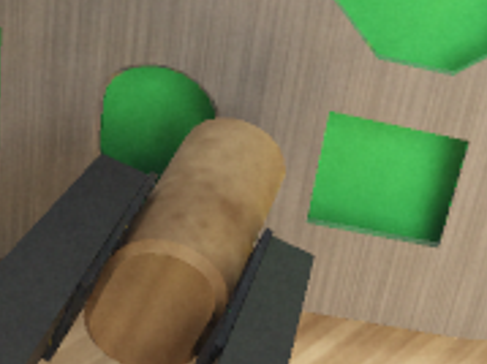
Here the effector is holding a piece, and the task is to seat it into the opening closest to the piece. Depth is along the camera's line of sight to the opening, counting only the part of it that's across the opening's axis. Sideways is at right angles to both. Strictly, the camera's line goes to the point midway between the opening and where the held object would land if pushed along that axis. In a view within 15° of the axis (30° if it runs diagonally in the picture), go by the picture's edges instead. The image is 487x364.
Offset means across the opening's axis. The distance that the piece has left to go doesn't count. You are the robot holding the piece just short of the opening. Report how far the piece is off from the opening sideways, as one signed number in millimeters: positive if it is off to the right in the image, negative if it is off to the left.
+12 mm
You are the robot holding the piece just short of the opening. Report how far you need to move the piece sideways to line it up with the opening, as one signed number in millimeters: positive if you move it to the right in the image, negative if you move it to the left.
-12 mm
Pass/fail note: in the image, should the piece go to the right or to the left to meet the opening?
To the left
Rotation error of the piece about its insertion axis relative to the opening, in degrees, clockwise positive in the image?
+16
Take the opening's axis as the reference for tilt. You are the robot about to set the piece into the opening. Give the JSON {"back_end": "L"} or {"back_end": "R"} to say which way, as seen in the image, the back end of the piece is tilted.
{"back_end": "L"}
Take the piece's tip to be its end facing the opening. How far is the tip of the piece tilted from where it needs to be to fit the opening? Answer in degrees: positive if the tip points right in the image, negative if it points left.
+5°
